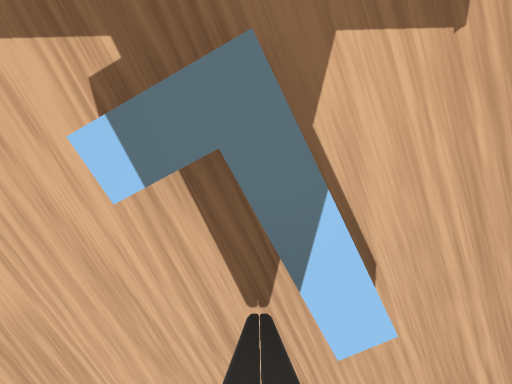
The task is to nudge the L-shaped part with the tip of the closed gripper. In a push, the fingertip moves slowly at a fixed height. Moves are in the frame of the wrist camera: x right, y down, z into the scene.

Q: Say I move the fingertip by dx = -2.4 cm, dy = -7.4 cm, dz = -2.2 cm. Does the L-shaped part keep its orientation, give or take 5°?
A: No.
